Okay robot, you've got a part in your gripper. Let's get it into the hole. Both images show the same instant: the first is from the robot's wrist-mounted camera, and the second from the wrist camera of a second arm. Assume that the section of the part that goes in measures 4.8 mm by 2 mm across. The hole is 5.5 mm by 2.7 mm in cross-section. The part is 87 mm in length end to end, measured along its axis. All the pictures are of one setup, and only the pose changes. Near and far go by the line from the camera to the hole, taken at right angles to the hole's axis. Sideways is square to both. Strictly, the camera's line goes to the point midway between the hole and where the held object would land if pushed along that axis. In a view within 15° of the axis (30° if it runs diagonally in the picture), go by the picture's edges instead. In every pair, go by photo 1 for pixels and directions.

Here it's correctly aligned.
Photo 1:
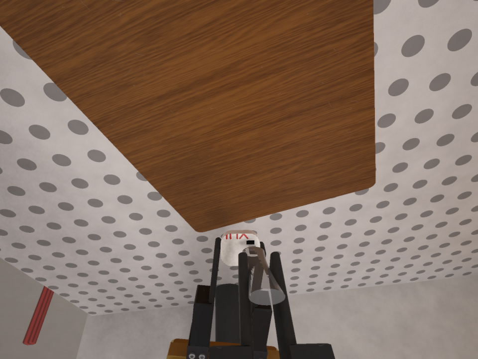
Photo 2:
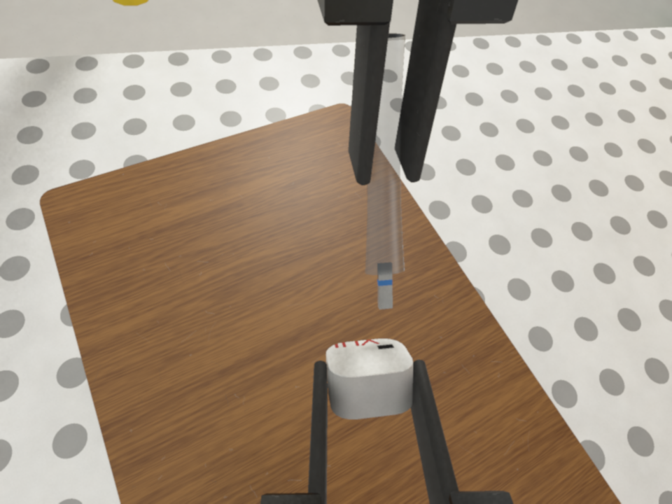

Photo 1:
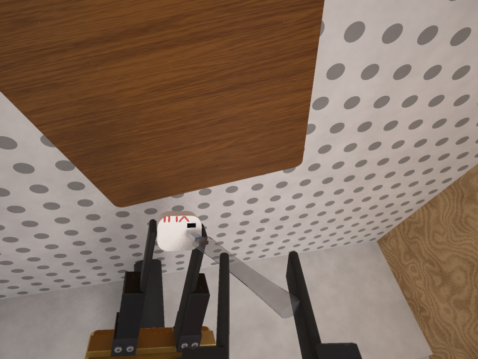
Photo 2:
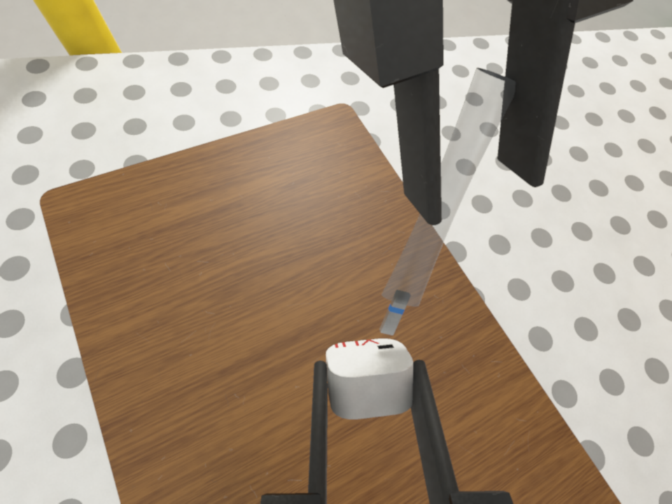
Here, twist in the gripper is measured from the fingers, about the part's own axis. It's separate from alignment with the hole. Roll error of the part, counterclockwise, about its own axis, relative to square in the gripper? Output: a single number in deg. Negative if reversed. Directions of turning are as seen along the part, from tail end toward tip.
-7
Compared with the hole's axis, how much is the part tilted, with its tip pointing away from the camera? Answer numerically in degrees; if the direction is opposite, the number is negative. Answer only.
-16
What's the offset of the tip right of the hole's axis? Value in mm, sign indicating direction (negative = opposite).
-2
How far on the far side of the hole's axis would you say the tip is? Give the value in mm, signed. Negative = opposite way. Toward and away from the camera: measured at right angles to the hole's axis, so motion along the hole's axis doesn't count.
3
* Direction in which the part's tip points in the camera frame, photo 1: [-0.60, -0.21, 0.77]

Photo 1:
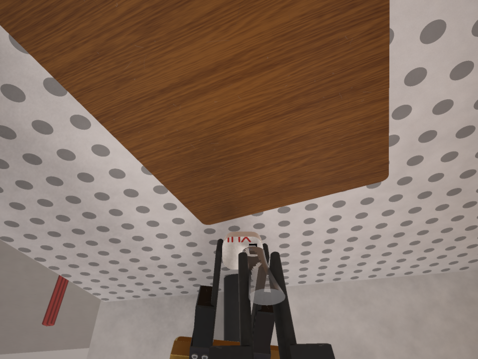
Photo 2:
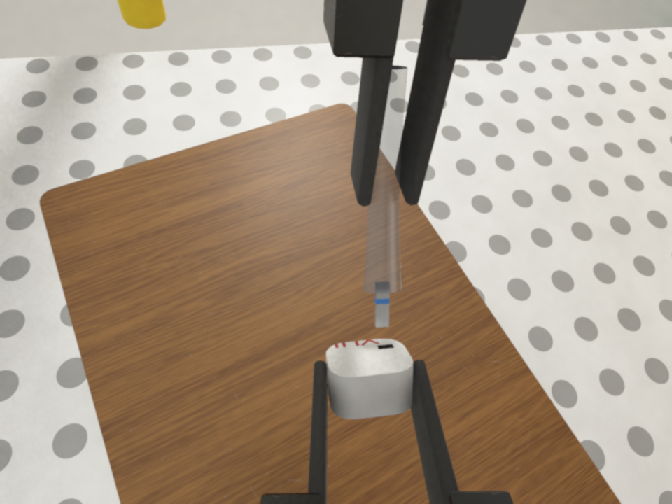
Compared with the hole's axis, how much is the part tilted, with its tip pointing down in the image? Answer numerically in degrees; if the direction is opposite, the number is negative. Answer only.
3
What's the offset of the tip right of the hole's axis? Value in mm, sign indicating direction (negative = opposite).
-1
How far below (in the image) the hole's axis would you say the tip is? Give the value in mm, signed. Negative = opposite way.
-1
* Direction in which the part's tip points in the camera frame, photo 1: [-0.02, 0.01, 1.00]

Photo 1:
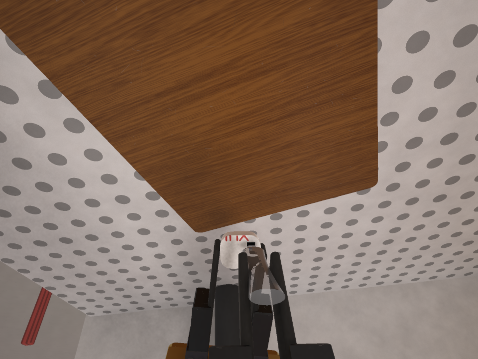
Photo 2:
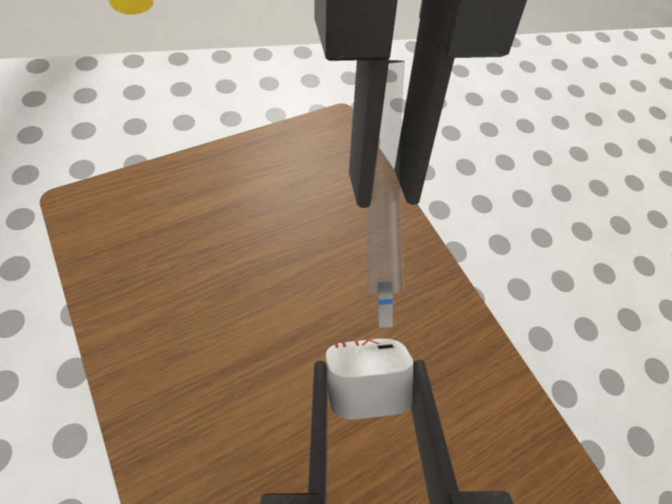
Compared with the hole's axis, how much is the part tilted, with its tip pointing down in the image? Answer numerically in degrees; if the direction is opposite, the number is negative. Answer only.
0
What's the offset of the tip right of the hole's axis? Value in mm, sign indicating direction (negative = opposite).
0
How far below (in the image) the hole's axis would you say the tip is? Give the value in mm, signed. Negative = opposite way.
0
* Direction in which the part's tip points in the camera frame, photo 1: [-0.02, 0.01, 1.00]
